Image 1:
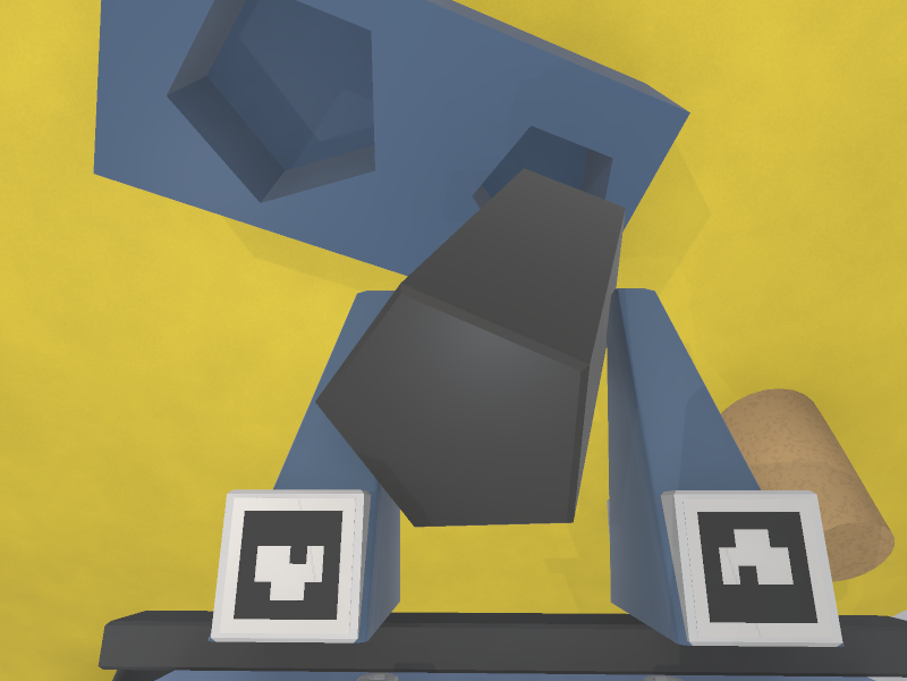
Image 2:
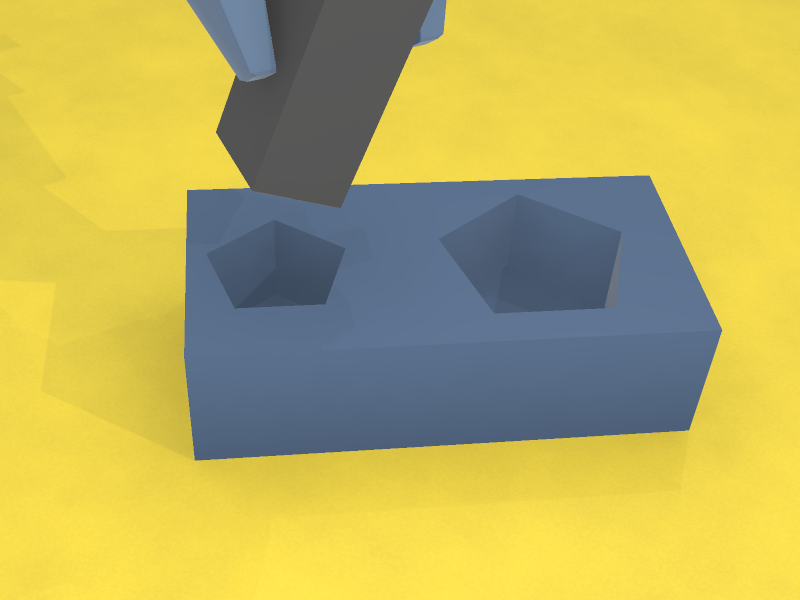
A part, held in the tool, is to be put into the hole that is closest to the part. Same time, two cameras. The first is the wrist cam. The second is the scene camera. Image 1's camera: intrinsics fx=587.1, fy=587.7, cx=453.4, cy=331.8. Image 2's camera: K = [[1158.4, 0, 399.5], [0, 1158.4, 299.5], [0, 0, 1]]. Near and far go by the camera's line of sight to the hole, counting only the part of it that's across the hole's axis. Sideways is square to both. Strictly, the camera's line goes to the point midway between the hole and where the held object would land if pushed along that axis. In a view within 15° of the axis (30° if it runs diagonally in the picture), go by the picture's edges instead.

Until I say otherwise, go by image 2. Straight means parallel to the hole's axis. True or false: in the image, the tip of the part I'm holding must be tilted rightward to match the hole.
True

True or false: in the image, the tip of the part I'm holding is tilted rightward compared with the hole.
False

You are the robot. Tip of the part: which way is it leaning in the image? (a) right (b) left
b

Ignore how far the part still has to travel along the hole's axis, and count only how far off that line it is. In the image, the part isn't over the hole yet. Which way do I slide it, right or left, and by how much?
Left, 3 mm

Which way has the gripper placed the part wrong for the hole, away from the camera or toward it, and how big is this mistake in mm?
Away from the camera, 2 mm.

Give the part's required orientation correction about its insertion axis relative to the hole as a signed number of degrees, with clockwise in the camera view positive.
4°

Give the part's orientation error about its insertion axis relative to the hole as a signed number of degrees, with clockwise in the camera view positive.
-4°

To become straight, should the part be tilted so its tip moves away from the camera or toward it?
It should be tilted so its tip moves away from the camera.
